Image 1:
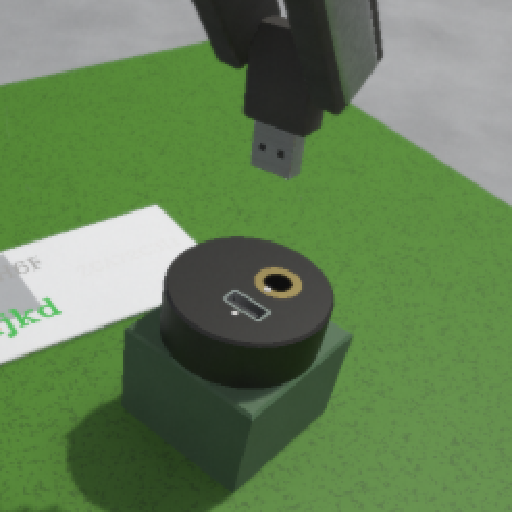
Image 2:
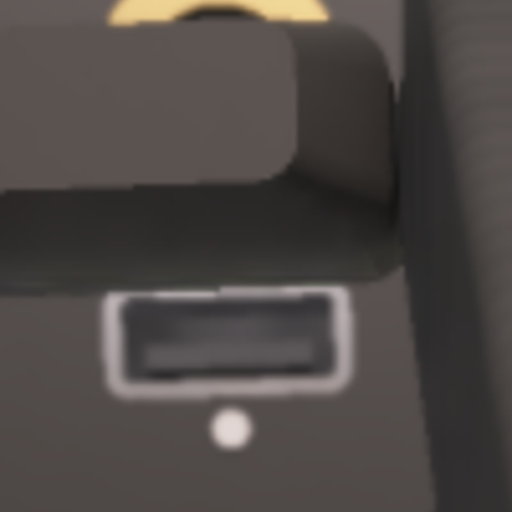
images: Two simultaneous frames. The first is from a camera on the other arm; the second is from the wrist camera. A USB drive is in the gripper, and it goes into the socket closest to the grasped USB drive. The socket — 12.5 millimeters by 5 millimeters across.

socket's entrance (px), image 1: [246, 305]
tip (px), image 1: [274, 169]
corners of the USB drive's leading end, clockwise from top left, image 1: [249, 165], [260, 158], [300, 174], [289, 180]
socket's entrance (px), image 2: [228, 338]
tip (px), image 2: [203, 239]
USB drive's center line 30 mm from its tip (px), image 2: [94, 122]
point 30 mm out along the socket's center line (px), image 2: [215, 278]
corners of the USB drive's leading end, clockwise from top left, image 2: [61, 192], [341, 181], [345, 286], [64, 297]
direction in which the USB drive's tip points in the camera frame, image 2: [0.01, 0.07, 1.00]
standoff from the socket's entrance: 44.0 mm
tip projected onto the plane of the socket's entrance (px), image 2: [225, 337]
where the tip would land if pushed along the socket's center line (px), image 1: [246, 305]
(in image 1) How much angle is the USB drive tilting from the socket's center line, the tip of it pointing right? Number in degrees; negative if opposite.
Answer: 4
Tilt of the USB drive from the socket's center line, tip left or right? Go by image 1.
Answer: right
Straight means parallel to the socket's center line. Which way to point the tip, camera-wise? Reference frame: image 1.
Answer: Away from the camera.
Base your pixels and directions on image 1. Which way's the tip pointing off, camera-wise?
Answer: Toward the camera.
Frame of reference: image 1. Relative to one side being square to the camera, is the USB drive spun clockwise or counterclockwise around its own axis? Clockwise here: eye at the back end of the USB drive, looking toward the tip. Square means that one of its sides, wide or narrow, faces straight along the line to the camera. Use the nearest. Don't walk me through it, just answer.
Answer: clockwise
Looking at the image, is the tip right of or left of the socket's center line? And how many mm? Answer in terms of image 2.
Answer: left, 0.2 mm
